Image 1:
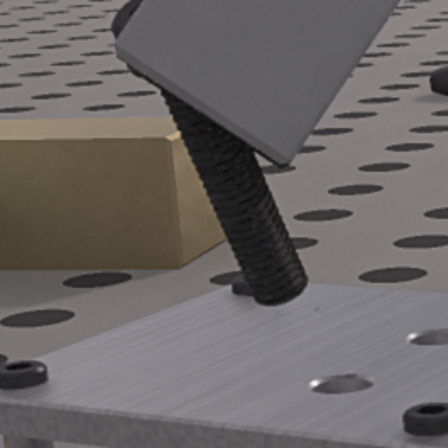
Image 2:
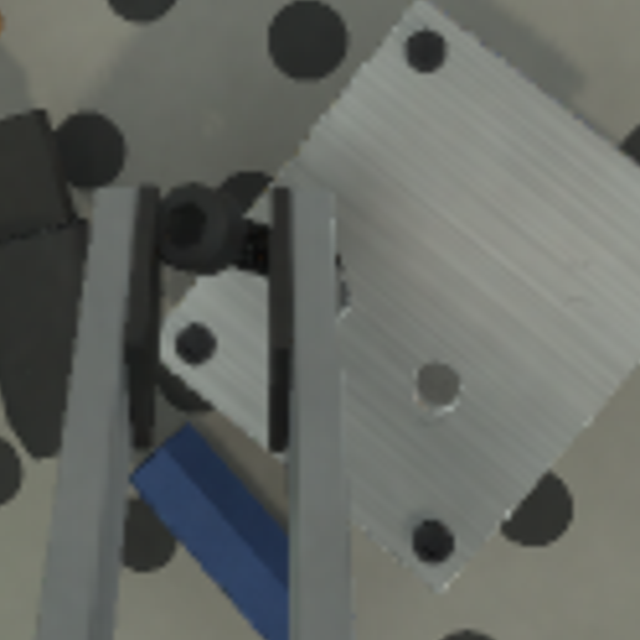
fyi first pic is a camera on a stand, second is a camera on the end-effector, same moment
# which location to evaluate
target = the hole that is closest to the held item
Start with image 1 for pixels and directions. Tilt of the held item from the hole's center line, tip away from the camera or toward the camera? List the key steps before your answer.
If it were straight, the held item would be seen about 77° from end-on
It's seen about 58° from end-on
Its tail end leans 77 - 58 = 19° toward the camera, so its tip points away from the camera
Answer: Away

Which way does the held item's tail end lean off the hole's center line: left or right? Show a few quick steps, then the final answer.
Tip at [281, 289]
20 mm back along its center line: [209, 126]
If it were straight, that would be at [263, 93]
The difference has a component of 55.0 px left
At about 10.52 px/mm, that's 55.0 / 10.52 = 5.2 mm
Its tail end leans asin(5.2 / 20) = 15° that way, so its tip points right
Answer: Left

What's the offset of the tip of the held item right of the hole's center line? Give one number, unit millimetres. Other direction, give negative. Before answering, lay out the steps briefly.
Tip at [281, 289], hole at [342, 383]
Gap along the axis ≈ 10.3 mm
Pushed straight in, it lands at [290, 386]
Its miss has a component of 52.2 px left
Scale that way ≈ 9.9 px/mm
Offset = 52.2 / 9.9 = 5.3 mm
Answer: -5.3
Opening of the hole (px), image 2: [326, 295]
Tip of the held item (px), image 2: [322, 269]
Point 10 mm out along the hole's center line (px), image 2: [316, 310]
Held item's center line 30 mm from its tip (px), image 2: [201, 230]
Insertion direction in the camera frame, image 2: [0.18, -0.07, 0.98]
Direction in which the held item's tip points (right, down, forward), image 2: [0.48, 0.21, 0.85]
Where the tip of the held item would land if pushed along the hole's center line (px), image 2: [332, 257]
